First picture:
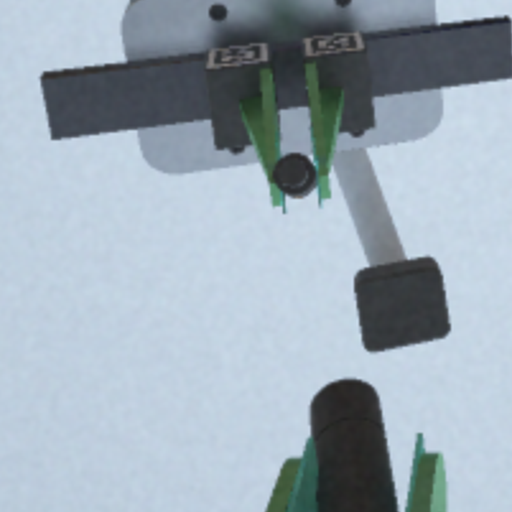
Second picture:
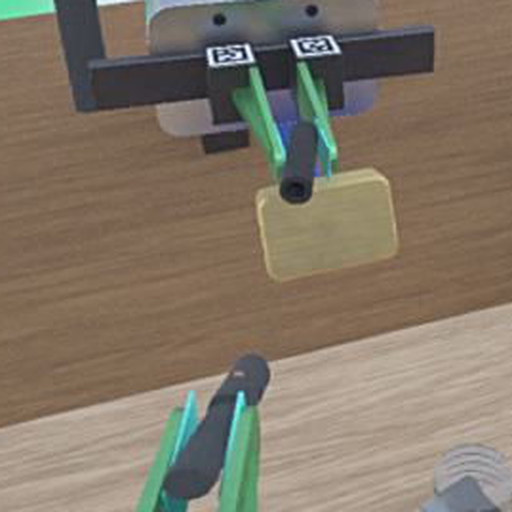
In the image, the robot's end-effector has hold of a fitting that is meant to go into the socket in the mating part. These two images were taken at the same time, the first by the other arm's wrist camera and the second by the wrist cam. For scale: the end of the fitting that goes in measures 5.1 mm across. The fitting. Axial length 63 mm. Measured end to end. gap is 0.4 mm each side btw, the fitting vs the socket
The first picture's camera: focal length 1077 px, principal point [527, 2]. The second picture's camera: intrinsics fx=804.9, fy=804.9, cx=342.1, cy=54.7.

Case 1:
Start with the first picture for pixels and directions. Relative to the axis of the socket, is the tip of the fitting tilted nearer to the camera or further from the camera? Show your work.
Tip at [293, 171]
50 mm back along its center line: [300, 183]
If it were straight, that would be at [283, 65]
The difference has a component of 104.8 px further from the camera
At about 4.01 px/mm, that's 104.8 / 4.01 = 26.1 mm
Its tail end leans asin(26.1 / 50) = 31° that way, so its tip points nearer to the camera
Final answer: Nearer

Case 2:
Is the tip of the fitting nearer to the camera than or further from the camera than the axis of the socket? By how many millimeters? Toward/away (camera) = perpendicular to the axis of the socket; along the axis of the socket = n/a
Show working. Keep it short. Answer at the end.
Tip at [293, 171], socket at [344, 407]
Gap along the axis ≈ 59.5 mm
Pushed straight in, it lands at [312, 387]
Its miss has a component of 26.2 px nearer to the camera
Scale that way ≈ 6.16 px/mm
Offset = 26.2 / 6.16 = 4.3 mm
Final answer: Nearer, 4.3 mm

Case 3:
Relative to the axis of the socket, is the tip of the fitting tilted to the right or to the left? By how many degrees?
Left, 1°

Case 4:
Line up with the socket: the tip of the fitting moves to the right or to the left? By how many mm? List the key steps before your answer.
Tip at [293, 171], socket at [344, 407]
Gap along the axis ≈ 59.5 mm
Pushed straight in, it lands at [312, 387]
Its miss has a component of 30.2 px to the left
Scale that way ≈ 7.76 px/mm
Offset = 30.2 / 7.76 = 3.9 mm
Final answer: Right, 3.9 mm
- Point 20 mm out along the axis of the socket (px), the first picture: [333, 317]
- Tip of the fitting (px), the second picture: [255, 366]
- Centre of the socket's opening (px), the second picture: [295, 190]
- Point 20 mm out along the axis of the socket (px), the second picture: [289, 234]
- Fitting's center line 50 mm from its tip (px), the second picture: [206, 451]
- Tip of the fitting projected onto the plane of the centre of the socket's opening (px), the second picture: [283, 204]
